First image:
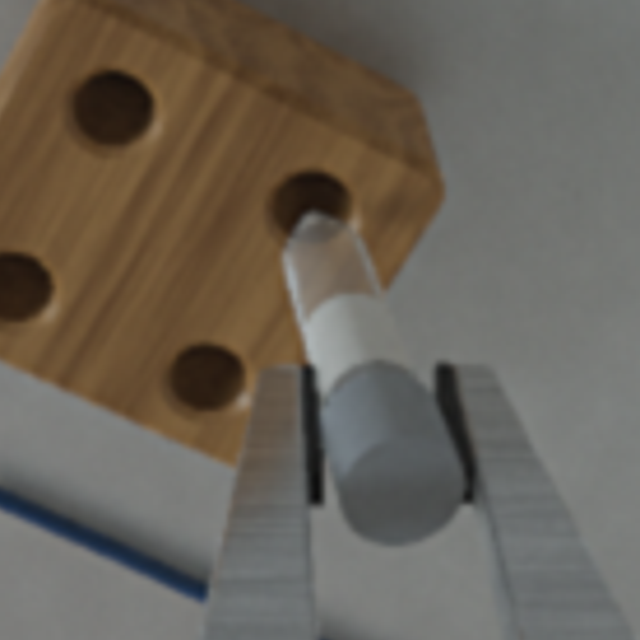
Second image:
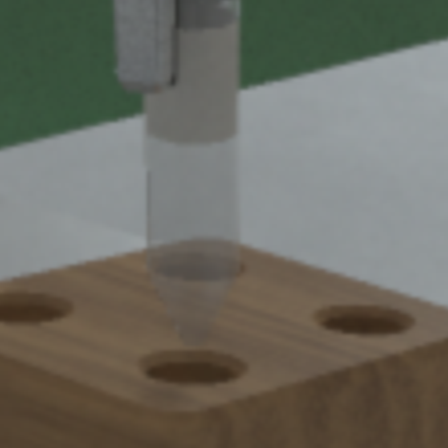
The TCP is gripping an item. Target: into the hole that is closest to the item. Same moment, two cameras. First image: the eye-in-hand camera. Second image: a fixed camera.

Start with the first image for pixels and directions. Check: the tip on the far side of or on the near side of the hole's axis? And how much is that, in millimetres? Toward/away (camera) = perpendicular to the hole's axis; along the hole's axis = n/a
Near side, 0.1 mm
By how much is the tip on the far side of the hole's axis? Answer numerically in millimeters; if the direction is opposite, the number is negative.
-0.1
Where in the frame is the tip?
(312, 222)
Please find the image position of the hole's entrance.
(313, 211)
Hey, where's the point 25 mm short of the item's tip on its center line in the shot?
(341, 309)
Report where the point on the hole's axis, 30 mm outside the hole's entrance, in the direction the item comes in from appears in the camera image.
(322, 316)
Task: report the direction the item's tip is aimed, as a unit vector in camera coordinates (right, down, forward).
[-0.13, -0.30, 0.95]
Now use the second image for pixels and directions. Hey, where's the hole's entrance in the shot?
(192, 366)
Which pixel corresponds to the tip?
(193, 342)
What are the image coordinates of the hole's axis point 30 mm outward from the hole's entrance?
(197, 155)
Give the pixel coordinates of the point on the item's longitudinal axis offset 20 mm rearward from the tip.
(192, 207)
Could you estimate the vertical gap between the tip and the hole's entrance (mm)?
3.5 mm
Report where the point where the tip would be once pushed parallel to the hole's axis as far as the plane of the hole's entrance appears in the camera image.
(193, 366)
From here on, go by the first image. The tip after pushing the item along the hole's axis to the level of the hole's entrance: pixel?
(311, 211)
